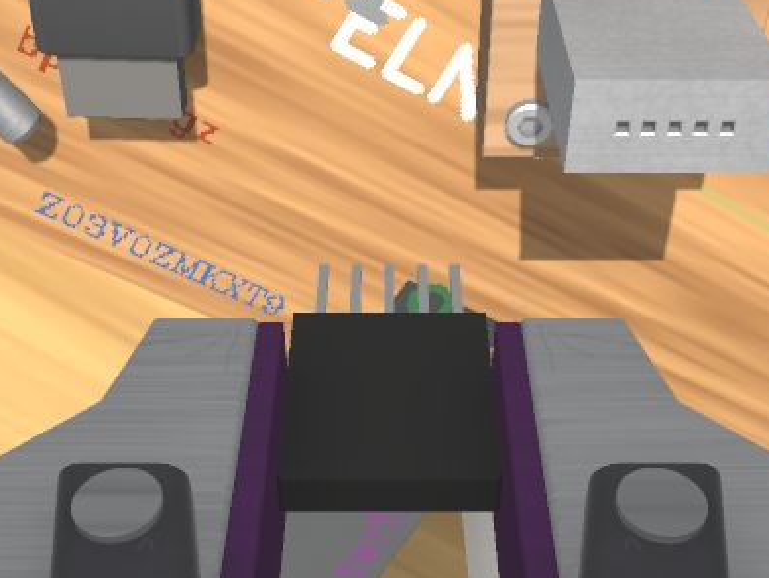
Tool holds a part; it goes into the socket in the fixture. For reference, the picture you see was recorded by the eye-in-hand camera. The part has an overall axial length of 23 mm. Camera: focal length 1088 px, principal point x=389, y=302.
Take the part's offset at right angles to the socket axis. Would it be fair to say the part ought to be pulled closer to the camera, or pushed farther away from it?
pushed

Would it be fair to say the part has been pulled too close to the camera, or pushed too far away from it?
pulled

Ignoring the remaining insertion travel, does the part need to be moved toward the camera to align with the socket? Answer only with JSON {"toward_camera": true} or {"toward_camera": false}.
{"toward_camera": false}

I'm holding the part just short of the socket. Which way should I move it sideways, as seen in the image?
Right.

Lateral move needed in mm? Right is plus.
26.3 mm

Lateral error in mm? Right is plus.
-26.3 mm
